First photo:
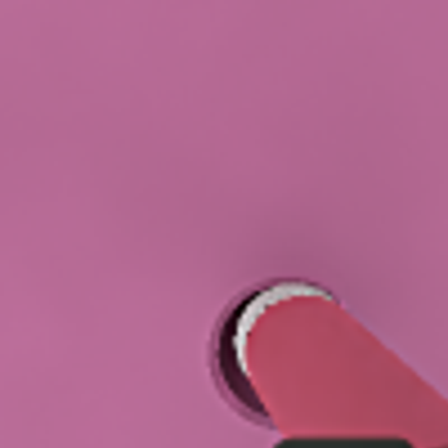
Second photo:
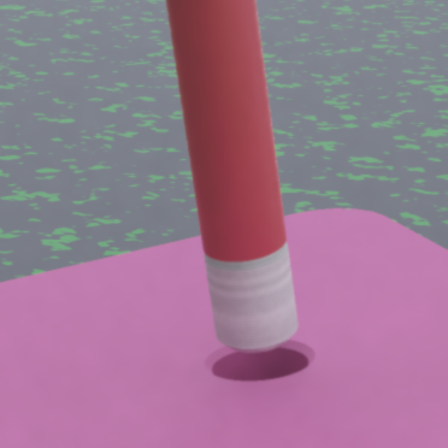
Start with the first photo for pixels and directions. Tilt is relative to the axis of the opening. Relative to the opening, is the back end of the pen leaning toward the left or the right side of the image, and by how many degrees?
Toward the right side, 3.9 degrees
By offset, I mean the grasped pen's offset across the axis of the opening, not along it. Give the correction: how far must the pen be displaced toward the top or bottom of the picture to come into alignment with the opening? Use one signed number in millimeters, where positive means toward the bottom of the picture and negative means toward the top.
+1.7 mm
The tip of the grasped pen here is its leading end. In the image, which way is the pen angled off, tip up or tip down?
Tip down
